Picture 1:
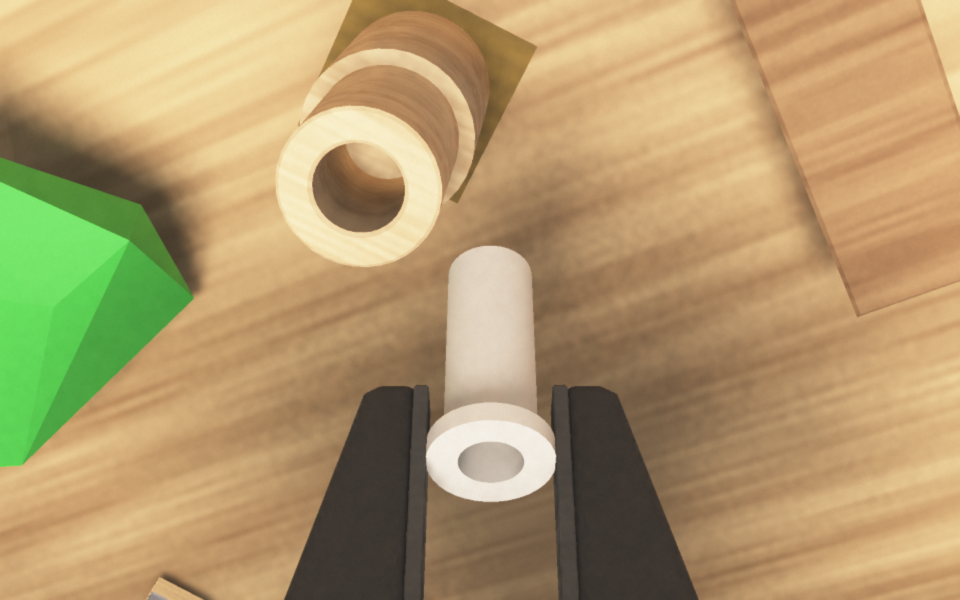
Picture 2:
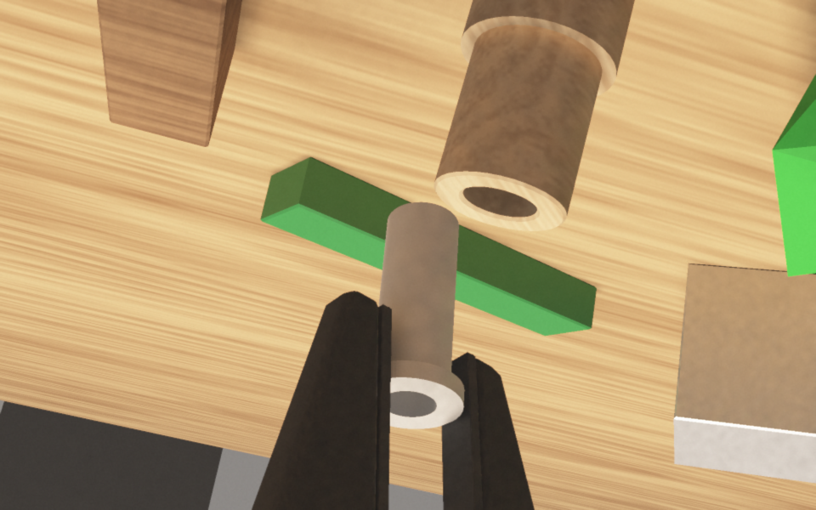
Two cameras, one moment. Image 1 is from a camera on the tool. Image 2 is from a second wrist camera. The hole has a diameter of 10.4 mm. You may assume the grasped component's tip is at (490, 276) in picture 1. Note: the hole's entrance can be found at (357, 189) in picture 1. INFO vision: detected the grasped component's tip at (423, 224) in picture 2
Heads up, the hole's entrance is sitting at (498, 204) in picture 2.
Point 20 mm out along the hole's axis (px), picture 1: (322, 252)
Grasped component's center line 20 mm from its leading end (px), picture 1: (490, 426)
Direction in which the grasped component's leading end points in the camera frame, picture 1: [0.00, -0.70, 0.72]
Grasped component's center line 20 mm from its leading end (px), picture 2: (411, 370)
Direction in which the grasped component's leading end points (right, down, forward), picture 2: [0.07, -0.81, 0.58]
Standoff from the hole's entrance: 10.3 mm
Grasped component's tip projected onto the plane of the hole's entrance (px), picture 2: (445, 148)
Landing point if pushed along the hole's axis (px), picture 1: (495, 243)

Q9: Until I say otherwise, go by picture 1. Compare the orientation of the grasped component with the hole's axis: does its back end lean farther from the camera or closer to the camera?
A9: Farther

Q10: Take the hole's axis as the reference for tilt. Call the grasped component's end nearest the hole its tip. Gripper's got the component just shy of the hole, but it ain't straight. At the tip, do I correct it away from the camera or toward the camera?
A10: Away

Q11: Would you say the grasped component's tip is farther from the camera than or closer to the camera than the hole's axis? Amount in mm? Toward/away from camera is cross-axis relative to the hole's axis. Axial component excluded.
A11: Farther, 0.5 mm

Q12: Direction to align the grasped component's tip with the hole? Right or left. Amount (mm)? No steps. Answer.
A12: Left, 16.4 mm

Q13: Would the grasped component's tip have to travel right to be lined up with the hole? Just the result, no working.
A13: No

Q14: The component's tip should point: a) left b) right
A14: b

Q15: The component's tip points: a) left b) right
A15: a

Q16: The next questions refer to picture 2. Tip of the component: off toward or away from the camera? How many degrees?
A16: Away, 20°
